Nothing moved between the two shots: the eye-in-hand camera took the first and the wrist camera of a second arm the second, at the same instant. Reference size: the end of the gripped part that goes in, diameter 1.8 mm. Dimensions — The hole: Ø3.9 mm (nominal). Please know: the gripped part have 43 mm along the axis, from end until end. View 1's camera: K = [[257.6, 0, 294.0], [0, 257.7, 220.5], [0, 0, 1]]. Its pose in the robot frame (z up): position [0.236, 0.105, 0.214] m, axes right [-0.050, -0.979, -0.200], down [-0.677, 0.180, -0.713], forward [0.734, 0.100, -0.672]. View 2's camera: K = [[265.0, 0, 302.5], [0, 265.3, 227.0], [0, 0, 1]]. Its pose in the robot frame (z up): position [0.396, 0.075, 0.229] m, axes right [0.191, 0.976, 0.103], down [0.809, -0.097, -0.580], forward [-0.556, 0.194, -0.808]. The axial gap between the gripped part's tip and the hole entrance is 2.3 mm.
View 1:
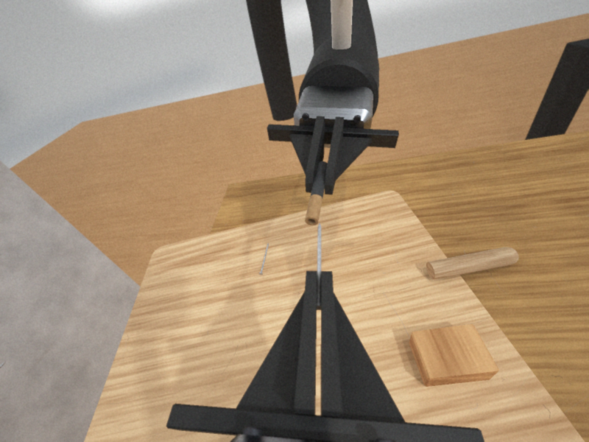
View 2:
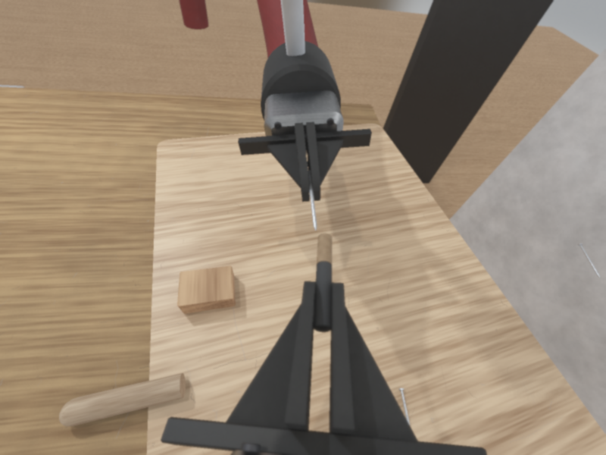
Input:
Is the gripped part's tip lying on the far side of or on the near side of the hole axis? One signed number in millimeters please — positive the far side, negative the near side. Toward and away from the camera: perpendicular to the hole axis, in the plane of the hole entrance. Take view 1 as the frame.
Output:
-2.9

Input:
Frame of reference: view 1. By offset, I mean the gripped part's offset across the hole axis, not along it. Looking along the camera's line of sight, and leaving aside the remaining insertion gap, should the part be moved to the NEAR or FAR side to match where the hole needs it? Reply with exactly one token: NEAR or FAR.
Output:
FAR

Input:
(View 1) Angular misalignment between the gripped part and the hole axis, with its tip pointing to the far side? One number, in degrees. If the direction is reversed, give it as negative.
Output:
+5

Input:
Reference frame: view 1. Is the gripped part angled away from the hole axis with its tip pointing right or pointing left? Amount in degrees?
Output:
left, 7°

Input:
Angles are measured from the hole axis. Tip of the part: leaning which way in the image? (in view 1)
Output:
Left

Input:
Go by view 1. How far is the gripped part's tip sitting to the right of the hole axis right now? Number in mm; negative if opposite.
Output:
+4.1

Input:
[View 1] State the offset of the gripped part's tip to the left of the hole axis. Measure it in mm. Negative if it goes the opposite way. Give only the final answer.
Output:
-4.1
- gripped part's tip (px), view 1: (319, 223)
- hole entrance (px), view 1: (311, 221)
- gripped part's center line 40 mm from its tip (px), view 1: (318, 300)
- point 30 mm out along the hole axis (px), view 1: (300, 274)
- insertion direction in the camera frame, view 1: [0.20, -0.77, 0.60]
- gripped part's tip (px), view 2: (315, 230)
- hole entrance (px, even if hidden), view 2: (324, 237)
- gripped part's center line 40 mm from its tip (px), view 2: (309, 176)
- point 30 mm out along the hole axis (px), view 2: (326, 196)
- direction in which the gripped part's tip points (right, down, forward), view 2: [0.06, 0.77, -0.63]
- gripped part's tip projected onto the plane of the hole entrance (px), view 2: (315, 234)
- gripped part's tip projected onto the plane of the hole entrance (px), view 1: (320, 219)
